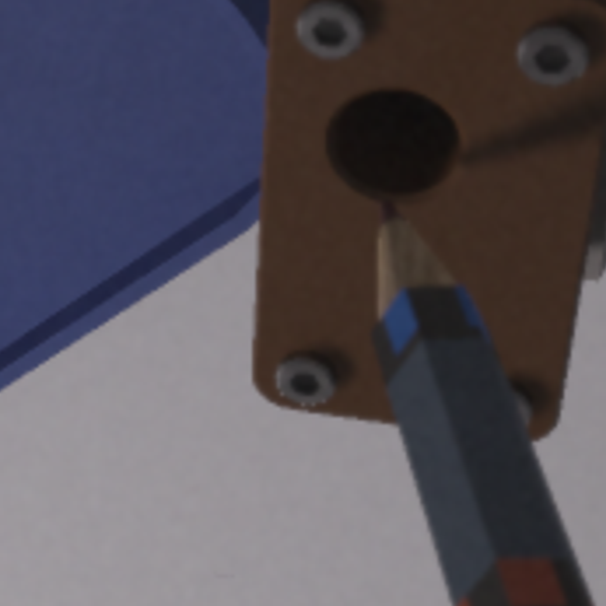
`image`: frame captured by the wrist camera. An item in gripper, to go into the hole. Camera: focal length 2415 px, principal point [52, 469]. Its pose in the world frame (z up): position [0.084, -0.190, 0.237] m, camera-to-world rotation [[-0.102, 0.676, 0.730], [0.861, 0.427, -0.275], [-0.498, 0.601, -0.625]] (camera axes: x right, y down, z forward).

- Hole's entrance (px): [395, 146]
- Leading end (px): [385, 204]
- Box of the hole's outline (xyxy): [332, 92, 460, 198]
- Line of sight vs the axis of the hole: 36 degrees
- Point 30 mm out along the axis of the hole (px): [342, 366]
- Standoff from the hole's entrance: 3.2 mm
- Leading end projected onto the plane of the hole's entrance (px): [390, 183]
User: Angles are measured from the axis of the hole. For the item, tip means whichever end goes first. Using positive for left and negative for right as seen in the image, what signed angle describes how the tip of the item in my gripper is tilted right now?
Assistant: 15°
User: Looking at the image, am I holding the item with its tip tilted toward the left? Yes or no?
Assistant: Yes
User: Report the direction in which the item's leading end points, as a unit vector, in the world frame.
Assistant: [0.25, -0.50, -0.83]
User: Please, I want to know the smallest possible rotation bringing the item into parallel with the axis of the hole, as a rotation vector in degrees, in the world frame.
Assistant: [15, 12, -3]
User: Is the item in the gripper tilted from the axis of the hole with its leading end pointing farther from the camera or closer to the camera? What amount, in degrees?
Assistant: Farther, 12 degrees
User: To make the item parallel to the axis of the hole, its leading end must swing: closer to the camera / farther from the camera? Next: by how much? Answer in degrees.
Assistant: Closer, 12 degrees
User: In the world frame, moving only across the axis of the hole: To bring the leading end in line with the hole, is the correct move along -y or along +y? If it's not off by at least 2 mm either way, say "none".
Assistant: none
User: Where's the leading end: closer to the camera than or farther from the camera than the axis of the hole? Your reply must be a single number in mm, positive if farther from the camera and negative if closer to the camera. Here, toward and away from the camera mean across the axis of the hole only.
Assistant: 3.9
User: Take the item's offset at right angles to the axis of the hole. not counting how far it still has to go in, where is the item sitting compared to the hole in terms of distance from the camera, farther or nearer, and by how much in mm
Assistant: farther, 3.9 mm
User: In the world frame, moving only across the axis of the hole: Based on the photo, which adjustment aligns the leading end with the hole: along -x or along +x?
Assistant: -x
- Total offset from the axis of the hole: 3.9 mm
